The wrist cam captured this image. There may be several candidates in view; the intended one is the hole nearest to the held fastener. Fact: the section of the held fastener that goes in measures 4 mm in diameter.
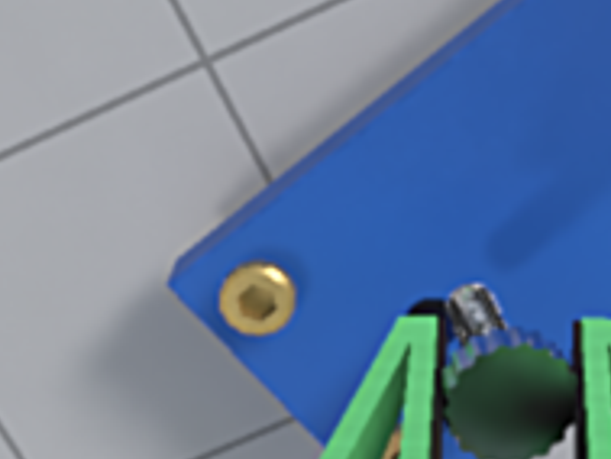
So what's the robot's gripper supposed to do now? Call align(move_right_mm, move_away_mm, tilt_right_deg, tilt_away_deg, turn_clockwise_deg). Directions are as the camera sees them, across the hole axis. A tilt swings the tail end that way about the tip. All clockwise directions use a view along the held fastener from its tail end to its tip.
align(-3.3, 3.2, -6, -1, 0)
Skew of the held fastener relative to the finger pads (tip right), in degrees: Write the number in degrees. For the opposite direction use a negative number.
-11
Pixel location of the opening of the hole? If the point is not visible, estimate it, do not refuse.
[432, 325]
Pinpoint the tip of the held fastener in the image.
[470, 304]
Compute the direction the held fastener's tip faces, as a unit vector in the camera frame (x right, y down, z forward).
[-0.17, -0.36, 0.92]
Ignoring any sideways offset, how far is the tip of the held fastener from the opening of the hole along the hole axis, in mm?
4.1 mm
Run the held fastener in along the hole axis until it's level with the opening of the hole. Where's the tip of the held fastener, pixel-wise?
[467, 286]
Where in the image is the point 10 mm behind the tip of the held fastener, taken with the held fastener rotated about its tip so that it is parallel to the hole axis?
[477, 356]
